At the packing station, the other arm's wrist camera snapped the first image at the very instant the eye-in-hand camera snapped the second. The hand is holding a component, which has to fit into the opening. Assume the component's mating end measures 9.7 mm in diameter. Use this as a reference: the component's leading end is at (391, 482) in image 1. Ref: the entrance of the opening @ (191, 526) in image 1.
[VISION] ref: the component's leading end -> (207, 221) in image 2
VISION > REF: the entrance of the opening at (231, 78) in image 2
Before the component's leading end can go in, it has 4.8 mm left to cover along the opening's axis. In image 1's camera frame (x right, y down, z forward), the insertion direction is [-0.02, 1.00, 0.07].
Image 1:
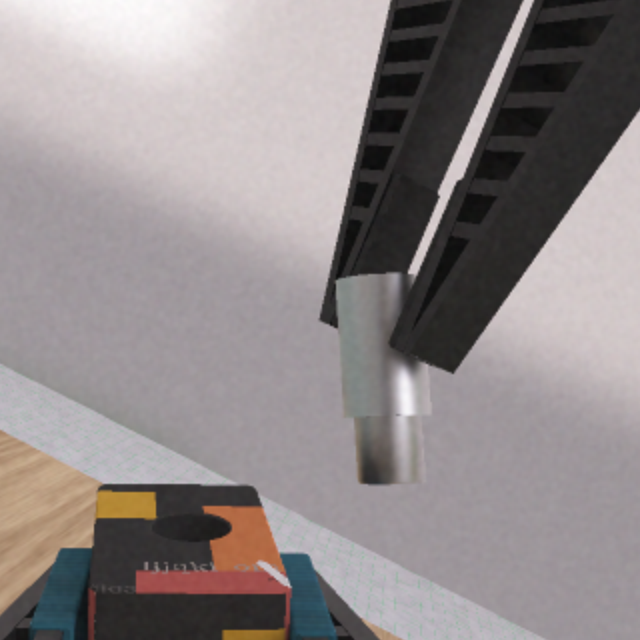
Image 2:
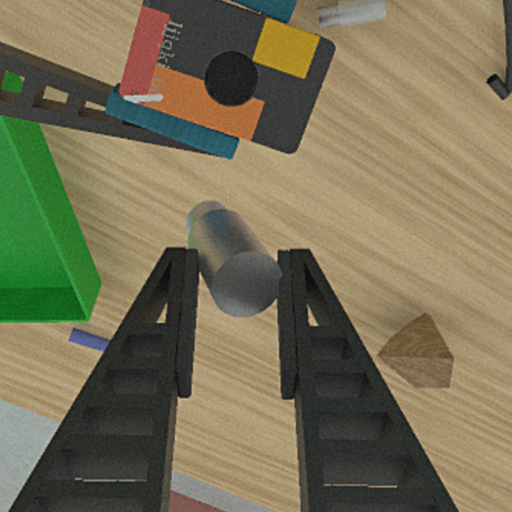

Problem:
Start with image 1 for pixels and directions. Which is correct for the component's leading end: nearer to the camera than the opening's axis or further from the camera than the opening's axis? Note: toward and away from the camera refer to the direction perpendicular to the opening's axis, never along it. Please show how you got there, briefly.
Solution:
Leading end at (391, 482), opening at (191, 526)
Gap along the axis ≈ 4.8 mm
Pushed straight in, it lands at (390, 515)
Its miss has a component of 23.1 px further from the camera
Scale that way ≈ 2.5 px/mm
Offset = 23.1 / 2.5 = 9.2 mm
Answer: further
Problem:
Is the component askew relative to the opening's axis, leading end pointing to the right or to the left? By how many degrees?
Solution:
right, 5°
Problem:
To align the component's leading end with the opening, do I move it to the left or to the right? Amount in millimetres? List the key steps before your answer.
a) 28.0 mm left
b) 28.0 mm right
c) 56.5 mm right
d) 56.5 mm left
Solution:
Leading end at (391, 482), opening at (191, 526)
Gap along the axis ≈ 4.8 mm
Pushed straight in, it lands at (390, 515)
Its miss has a component of 199.1 px to the right
Scale that way ≈ 7.1 px/mm
Offset = 199.1 / 7.1 = 28.0 mm
Answer: a
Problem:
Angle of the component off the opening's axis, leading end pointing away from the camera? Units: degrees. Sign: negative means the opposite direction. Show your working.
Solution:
If it were straight, the component would be seen about 72° from end-on
It's seen about 87° from end-on
Its back end leans 87 - 72 = 15° further from the camera, so its leading end points nearer to the camera
Answer: -15
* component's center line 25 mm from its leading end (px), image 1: (380, 309)
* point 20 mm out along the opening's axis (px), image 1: (194, 384)
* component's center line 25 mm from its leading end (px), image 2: (240, 273)
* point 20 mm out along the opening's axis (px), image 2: (229, 92)
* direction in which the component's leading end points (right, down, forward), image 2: [-0.25, -0.38, 0.89]
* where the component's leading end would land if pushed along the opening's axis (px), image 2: (209, 213)
